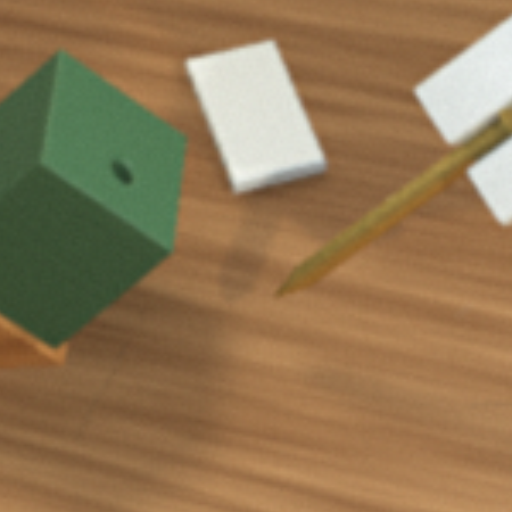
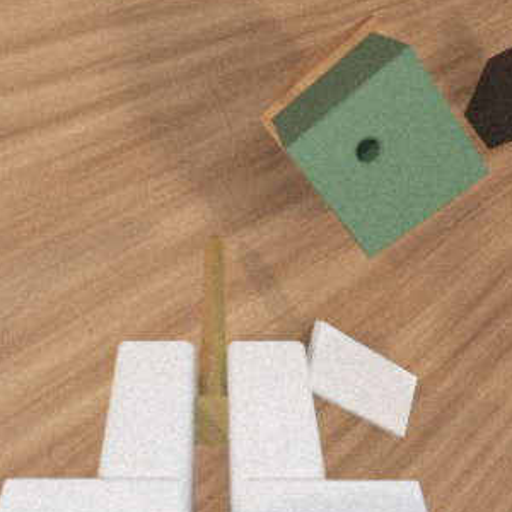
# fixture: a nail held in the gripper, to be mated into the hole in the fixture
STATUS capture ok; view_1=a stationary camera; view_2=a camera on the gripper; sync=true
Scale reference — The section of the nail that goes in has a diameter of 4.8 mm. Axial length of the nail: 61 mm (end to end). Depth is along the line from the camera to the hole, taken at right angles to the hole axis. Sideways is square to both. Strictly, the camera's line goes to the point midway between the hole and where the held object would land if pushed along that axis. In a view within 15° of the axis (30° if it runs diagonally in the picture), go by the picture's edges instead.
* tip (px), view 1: [275, 296]
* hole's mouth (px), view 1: [124, 170]
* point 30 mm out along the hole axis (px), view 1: [229, 81]
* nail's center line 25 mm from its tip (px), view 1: [374, 224]
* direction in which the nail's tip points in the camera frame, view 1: [-0.76, 0.55, 0.34]
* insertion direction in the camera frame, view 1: [-0.70, 0.54, 0.47]
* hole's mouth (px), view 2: [368, 151]
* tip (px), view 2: [214, 233]
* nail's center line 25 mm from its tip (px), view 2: [214, 295]
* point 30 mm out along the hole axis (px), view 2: [404, 192]
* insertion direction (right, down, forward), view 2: [0.01, -0.52, 0.85]
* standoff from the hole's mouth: 1.5 mm
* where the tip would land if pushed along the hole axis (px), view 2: [214, 231]
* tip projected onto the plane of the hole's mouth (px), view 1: [270, 301]

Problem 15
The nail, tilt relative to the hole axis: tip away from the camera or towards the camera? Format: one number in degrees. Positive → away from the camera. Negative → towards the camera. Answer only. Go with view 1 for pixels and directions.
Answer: -8.1

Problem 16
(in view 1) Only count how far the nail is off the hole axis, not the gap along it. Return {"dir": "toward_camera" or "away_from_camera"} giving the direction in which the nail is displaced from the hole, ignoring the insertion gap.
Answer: {"dir": "away_from_camera"}

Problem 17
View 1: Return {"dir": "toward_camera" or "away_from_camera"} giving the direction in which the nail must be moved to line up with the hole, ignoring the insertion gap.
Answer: {"dir": "toward_camera"}

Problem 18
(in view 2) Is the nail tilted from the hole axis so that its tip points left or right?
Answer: right

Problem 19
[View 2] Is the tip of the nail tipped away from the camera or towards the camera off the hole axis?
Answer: towards

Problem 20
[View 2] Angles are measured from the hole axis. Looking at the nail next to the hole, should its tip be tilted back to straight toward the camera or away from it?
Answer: Its tip should be tilted back away from the camera.
